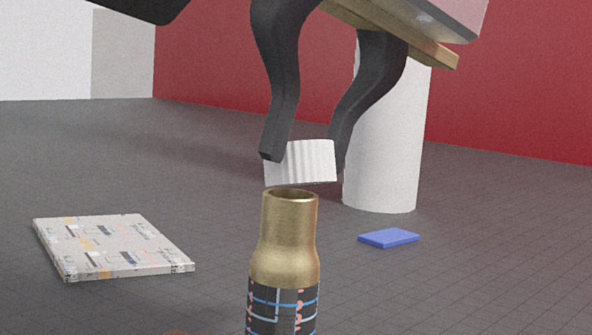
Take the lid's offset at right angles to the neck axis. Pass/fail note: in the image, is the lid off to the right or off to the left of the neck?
Off to the right
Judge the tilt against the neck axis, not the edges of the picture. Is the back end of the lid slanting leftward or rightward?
It slants leftward.
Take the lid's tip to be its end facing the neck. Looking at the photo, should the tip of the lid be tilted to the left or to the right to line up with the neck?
To the left.
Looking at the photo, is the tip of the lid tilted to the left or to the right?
To the right.
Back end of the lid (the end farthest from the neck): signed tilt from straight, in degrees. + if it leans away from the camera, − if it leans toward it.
13°
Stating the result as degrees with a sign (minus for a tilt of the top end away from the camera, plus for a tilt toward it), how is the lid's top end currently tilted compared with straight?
-13°
